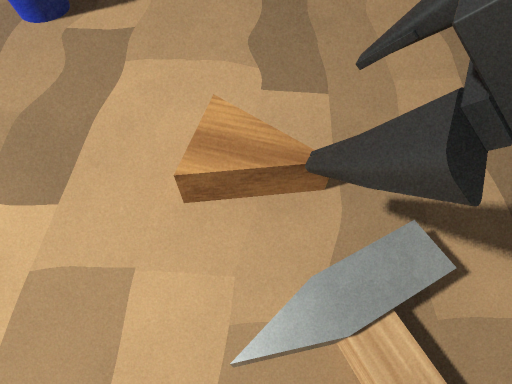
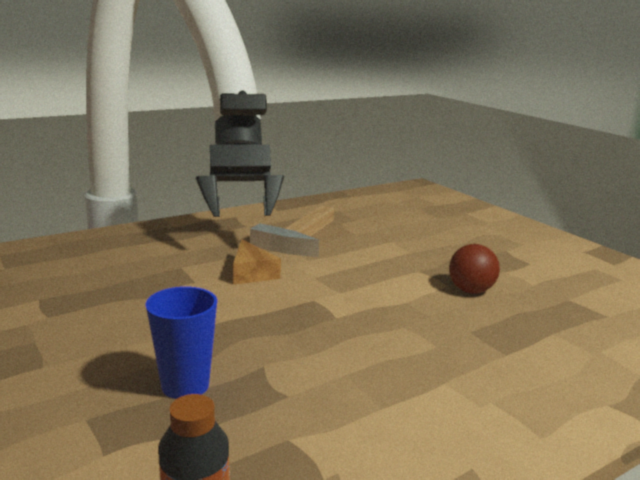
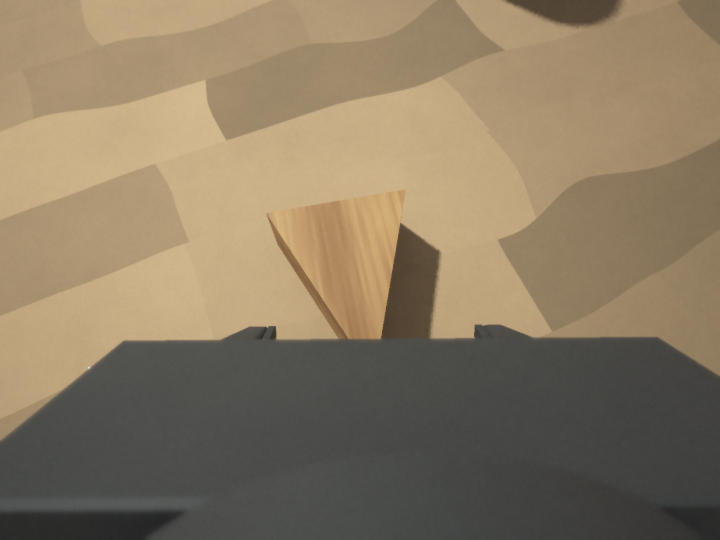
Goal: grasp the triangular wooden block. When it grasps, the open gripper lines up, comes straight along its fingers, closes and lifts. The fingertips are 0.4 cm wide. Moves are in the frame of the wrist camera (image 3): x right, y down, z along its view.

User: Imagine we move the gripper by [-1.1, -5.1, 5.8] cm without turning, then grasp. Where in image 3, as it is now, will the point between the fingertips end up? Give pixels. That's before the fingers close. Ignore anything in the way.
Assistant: [347, 200]

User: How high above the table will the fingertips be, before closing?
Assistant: 3.7 cm

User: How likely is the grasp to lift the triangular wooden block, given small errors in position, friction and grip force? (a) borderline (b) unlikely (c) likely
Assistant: b

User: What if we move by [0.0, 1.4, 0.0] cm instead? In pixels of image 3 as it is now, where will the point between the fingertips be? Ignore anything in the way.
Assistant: [375, 375]

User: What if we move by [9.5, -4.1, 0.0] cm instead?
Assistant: [673, 201]

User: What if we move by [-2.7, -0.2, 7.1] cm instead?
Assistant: [314, 305]

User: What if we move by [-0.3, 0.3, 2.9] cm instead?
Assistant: [365, 327]

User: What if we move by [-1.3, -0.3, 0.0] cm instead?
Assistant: [335, 321]

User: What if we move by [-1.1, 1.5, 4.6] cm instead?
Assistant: [345, 352]
